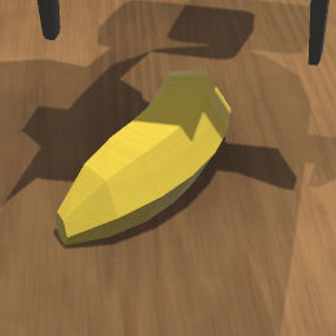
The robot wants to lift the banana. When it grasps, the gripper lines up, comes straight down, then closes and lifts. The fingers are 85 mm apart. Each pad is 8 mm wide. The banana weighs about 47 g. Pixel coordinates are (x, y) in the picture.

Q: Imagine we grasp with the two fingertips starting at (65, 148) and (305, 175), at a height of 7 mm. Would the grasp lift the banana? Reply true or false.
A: true
